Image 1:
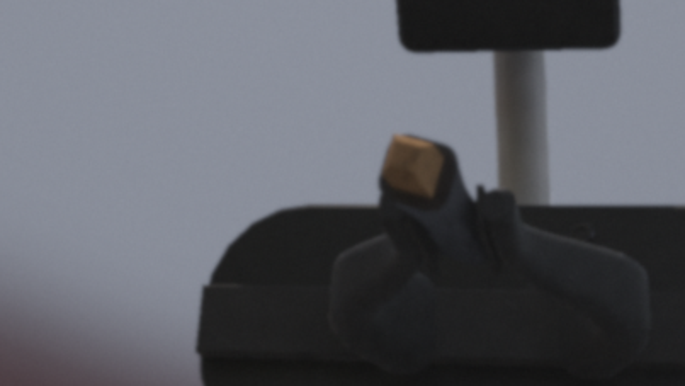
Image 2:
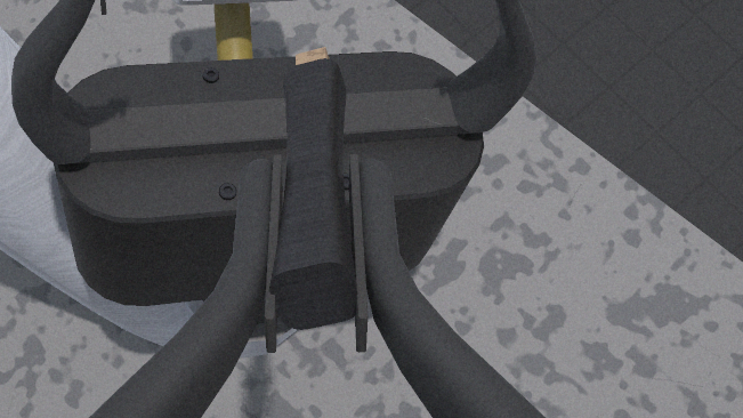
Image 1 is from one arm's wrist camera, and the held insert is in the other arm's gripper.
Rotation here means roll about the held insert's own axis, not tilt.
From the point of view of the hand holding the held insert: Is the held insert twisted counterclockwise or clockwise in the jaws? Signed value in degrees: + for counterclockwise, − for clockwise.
+16

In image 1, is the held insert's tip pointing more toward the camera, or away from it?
Toward
